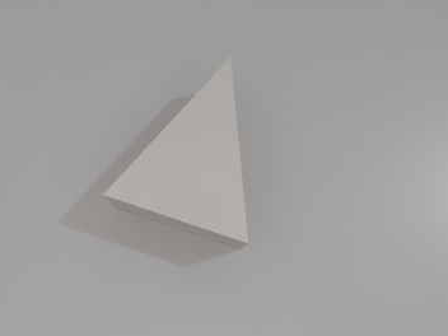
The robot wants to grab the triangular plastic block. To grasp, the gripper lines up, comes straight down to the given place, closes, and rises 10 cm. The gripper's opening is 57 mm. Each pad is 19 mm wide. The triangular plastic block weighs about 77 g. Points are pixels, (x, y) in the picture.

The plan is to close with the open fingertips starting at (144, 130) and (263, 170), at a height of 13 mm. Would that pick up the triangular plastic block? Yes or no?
Yes
